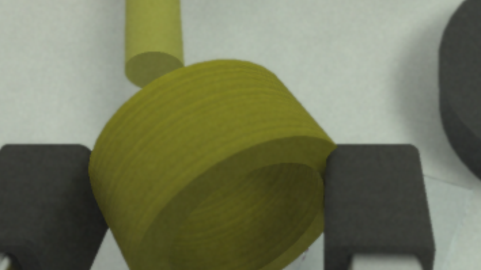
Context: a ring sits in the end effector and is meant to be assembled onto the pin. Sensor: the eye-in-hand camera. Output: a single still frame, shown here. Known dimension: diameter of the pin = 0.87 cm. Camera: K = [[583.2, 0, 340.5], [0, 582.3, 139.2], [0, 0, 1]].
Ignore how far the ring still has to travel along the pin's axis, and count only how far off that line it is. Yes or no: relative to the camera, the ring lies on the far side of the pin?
No
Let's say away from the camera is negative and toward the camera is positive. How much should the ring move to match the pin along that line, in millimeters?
-2.9 mm
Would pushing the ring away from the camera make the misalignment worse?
No
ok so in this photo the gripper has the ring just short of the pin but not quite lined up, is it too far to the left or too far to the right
too far to the right
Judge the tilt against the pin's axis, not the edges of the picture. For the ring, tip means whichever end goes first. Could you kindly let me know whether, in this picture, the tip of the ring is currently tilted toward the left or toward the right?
The tip is tilted toward the left.
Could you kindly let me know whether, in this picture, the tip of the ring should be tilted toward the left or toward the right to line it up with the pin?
The tip should be tilted toward the right.
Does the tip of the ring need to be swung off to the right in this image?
Yes.
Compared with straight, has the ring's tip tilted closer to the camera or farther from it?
Farther from the camera.
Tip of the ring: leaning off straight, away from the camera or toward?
Away
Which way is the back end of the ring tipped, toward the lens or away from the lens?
Toward the lens
